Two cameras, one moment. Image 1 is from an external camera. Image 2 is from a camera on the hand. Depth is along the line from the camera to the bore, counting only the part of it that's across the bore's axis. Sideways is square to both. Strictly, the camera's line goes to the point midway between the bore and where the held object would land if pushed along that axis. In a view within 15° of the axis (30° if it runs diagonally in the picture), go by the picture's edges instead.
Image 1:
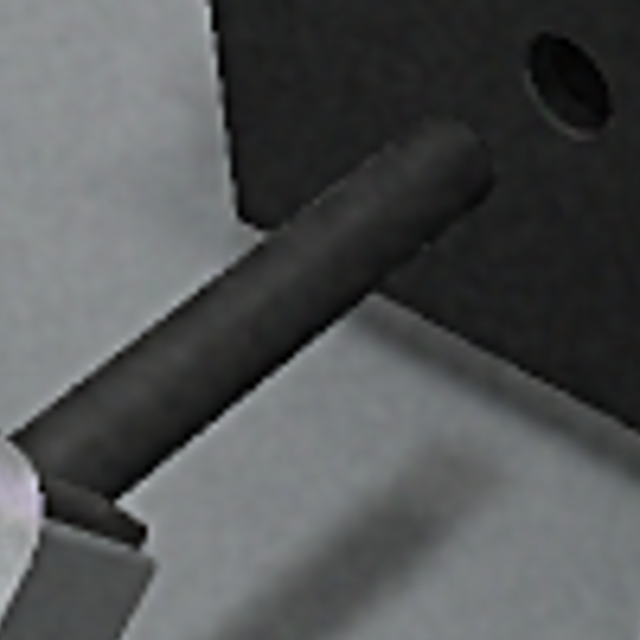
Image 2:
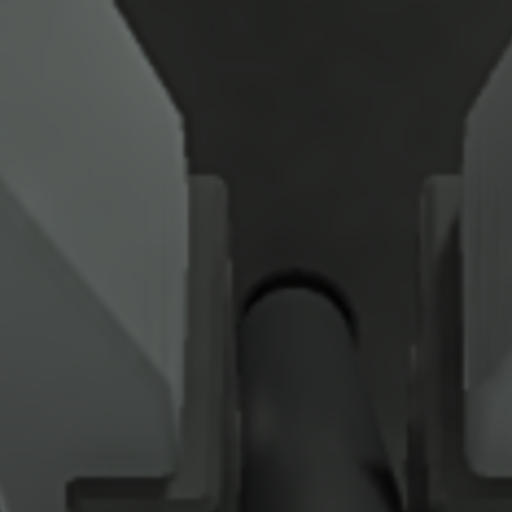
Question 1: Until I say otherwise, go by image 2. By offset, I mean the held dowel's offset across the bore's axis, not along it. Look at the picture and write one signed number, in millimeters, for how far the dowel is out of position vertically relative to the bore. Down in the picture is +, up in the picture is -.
-1.0 mm
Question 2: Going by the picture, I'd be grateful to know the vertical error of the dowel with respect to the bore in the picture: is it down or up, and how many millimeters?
Up, 1.0 mm
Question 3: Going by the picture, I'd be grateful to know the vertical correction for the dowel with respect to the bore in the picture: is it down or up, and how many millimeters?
Down, 1.0 mm
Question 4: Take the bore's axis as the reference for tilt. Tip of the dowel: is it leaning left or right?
Left.
